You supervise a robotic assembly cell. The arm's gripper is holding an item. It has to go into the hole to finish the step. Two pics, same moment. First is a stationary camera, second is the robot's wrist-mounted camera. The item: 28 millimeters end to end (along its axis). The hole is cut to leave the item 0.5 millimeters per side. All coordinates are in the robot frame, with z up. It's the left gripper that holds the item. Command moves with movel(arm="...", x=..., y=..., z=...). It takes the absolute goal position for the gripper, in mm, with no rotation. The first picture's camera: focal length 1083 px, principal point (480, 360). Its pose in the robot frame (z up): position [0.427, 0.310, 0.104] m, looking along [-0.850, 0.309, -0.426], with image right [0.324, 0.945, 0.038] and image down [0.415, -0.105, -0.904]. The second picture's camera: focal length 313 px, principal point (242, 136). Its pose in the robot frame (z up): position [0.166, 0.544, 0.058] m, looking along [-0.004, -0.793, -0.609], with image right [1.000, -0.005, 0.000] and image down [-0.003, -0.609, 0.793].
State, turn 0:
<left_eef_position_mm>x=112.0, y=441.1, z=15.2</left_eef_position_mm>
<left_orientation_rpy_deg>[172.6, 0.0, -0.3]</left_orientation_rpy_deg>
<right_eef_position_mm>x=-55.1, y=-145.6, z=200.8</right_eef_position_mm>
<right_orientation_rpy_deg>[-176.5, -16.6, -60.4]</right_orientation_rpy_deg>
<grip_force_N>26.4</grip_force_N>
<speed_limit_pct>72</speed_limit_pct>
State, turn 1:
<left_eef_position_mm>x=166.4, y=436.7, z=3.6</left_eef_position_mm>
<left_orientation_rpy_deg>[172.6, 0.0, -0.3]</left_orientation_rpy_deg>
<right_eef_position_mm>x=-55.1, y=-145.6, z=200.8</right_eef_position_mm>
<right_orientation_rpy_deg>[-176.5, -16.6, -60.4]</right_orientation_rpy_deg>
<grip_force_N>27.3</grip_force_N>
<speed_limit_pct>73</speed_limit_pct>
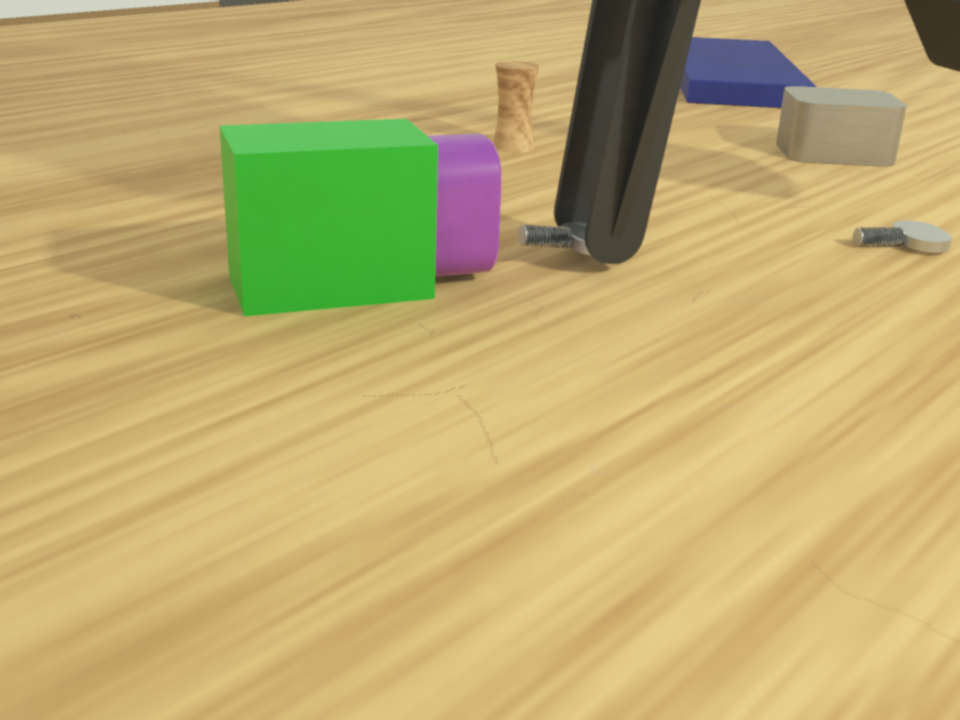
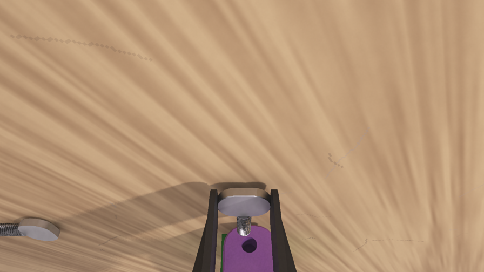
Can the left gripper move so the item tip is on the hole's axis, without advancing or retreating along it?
movel(arm="left", x=168.8, y=436.7, z=5.9)
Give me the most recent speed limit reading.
73%
